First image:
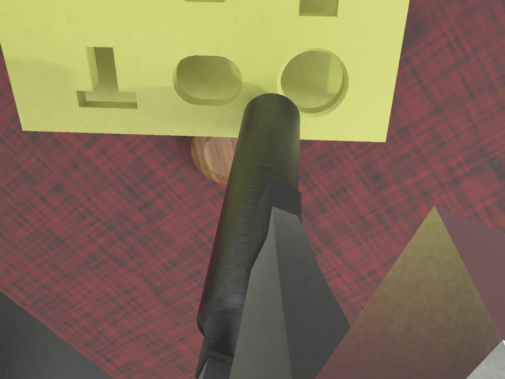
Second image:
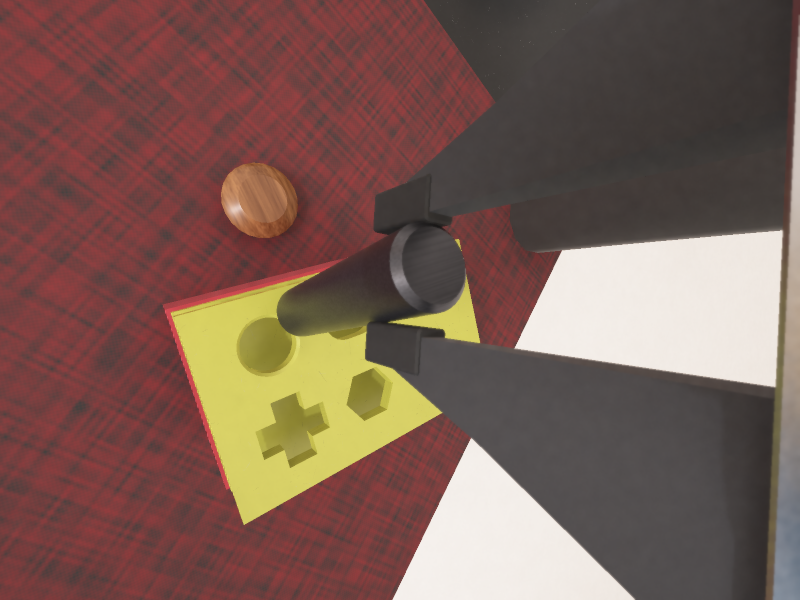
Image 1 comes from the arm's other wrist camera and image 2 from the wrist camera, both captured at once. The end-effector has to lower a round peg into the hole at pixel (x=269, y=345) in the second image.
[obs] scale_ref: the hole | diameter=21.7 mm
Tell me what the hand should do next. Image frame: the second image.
Swing the round peg's rear end 9 degrees down in the image and 3 degrees farther from the camera, pivoting on its tip. Shift the round peg 15.6 mm down in the image and 5.4 mm closer to the camera. Then guide it straight in.
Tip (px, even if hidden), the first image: (271, 117)
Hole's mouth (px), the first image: (312, 84)
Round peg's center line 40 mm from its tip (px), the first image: (262, 190)
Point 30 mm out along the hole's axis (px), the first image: (319, 115)
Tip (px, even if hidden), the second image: (300, 311)
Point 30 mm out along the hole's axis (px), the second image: (293, 356)
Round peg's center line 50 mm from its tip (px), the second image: (358, 291)
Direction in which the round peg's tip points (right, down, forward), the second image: [-0.52, 0.14, 0.84]
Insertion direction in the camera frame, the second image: [-0.53, -0.02, 0.85]
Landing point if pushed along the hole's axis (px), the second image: (295, 311)
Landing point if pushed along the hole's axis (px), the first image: (272, 110)

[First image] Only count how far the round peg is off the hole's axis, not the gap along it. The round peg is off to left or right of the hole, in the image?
Left

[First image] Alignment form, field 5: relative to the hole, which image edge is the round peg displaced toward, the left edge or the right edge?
Left edge
